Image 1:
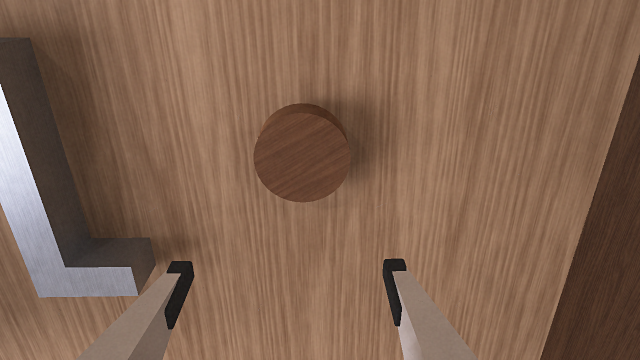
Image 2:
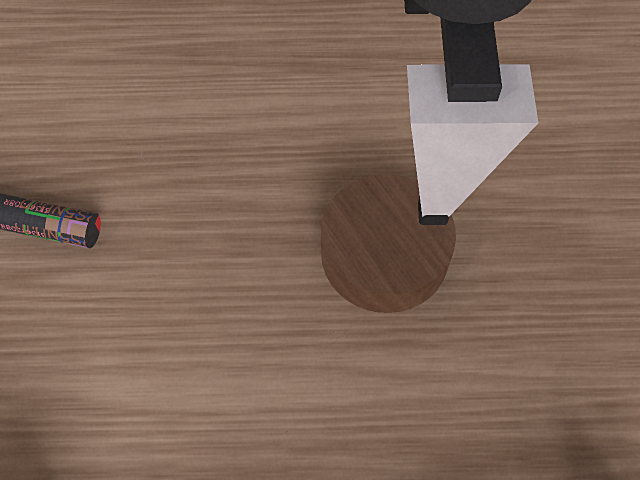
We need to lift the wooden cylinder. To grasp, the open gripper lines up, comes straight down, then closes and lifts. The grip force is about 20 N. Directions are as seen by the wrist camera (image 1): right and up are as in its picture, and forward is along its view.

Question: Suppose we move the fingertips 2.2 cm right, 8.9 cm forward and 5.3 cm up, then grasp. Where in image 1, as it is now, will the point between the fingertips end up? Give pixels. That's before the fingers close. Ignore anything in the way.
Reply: (335, 147)

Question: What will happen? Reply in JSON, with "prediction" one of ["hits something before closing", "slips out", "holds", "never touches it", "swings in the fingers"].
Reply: {"prediction": "hits something before closing"}

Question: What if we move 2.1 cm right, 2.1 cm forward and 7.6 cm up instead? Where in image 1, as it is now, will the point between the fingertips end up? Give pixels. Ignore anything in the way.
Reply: (339, 81)

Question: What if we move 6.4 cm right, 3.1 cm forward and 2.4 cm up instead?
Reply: (434, 201)

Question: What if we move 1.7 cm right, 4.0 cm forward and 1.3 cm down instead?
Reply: (331, 275)

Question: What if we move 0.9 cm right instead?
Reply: (312, 267)

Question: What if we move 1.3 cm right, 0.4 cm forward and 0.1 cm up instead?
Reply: (321, 262)

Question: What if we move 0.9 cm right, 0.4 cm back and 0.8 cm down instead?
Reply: (311, 291)

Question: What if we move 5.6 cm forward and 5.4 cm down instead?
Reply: (297, 347)

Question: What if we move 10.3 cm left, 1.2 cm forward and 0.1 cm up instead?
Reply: (40, 260)
